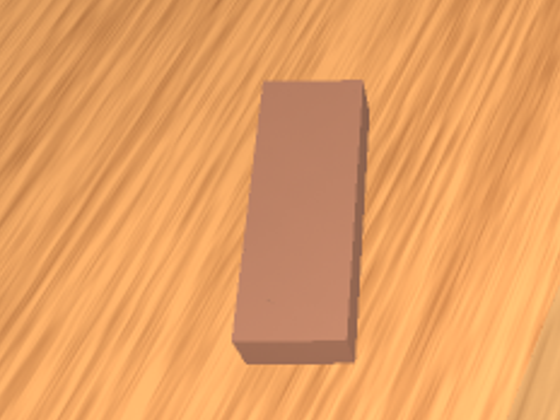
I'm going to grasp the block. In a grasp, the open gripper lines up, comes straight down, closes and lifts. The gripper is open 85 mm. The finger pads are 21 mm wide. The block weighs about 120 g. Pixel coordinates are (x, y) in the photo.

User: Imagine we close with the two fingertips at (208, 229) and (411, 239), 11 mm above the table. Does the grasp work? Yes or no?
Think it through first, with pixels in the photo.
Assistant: Way in: clear.
The fingers overlap it by 14 mm from their tips.
Width at the pads: 44 mm
Once gripped, the pads press on it head-on.
Weight: about 120 g
Center of mass: (307, 216), 8 mm horizontally from the middle of where it's gripped
The pads can hold that.
Answer: Yes
